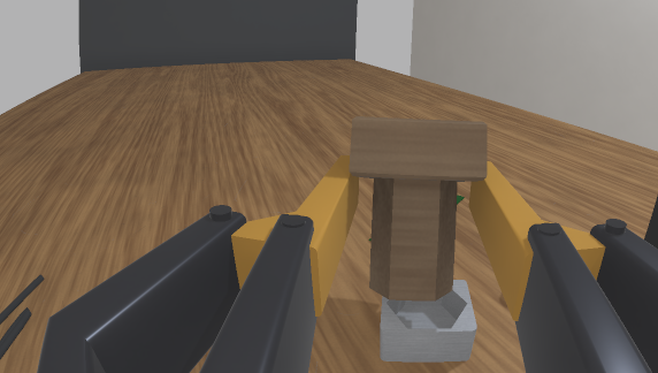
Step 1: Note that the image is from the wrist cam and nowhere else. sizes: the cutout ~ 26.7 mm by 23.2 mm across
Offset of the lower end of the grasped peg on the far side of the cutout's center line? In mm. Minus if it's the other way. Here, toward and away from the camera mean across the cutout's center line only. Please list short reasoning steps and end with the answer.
Tip at (411, 289), cutout at (427, 303)
Gap along the axis ≈ 6.6 mm
Pushed straight in, it lands at (410, 304)
Its miss has a component of 1.8 px towards the camera
Scale that way ≈ 2.01 px/mm
Offset = 1.8 / 2.01 = 0.9 mm
=> -0.9
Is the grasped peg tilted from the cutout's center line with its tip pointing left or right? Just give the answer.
right
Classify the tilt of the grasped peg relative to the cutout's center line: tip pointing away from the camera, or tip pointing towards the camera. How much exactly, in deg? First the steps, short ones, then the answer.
If it were straight, the grasped peg would be seen about 49° from end-on
It's seen about 74° from end-on
Its top leans 74 - 49 = 25° away from the camera, so its tip points towards the camera
=> towards, 25 degrees
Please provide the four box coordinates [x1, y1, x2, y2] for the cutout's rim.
[388, 281, 465, 328]
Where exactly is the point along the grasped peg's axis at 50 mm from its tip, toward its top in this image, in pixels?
(417, 135)
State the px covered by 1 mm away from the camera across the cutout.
2.0
